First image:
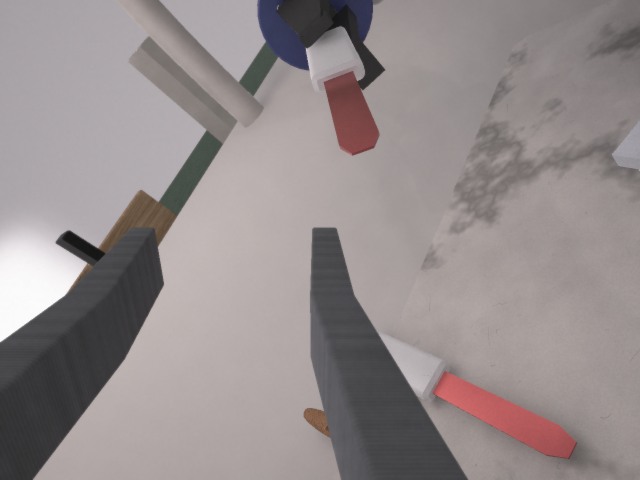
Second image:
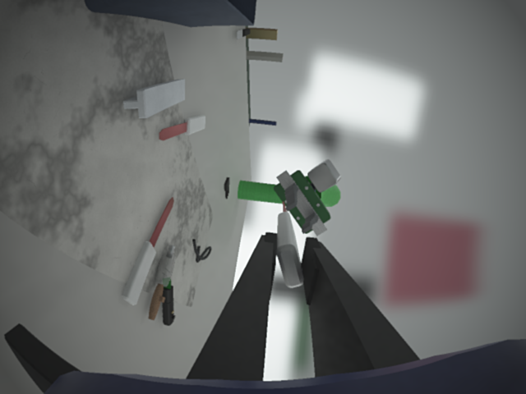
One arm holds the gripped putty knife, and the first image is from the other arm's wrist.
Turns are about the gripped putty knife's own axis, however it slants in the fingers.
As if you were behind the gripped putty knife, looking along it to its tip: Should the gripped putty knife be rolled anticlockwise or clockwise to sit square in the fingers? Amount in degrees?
clockwise, 23°
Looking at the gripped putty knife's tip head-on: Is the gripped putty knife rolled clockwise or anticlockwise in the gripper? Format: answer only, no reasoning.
clockwise
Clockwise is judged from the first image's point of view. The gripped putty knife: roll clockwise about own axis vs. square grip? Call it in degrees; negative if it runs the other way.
23
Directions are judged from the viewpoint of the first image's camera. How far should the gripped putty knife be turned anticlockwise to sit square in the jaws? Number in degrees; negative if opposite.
23
